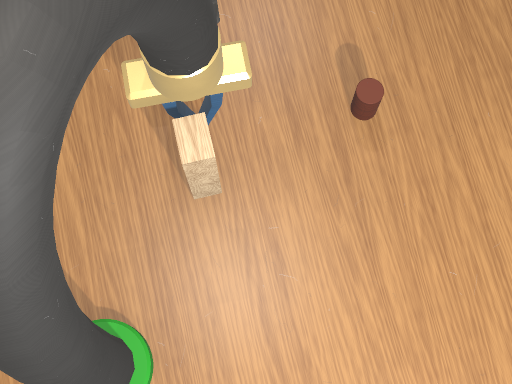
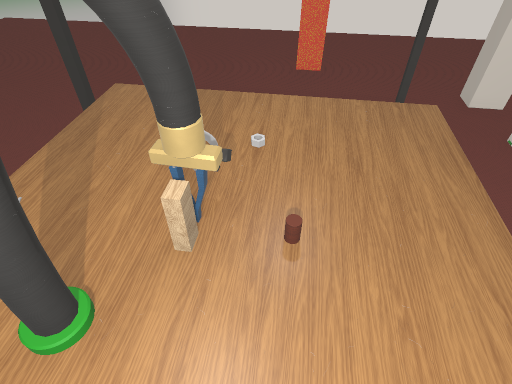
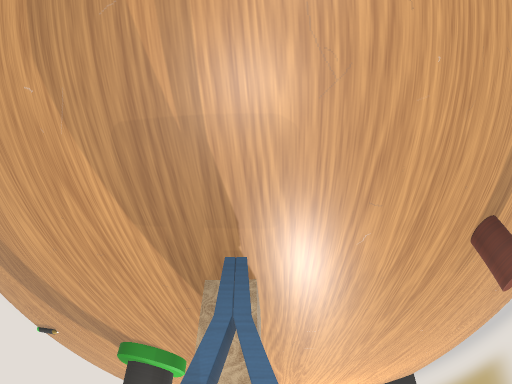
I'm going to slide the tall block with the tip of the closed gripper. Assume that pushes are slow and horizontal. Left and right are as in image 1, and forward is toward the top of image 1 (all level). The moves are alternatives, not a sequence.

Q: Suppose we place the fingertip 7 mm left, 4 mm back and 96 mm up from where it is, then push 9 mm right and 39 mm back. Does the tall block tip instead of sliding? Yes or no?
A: Yes

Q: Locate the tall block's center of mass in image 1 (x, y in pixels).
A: (199, 159)

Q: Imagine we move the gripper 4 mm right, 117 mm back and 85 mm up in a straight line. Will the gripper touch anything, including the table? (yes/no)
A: yes

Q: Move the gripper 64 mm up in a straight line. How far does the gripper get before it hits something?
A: All the way

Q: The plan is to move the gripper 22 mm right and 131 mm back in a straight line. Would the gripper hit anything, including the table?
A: Yes
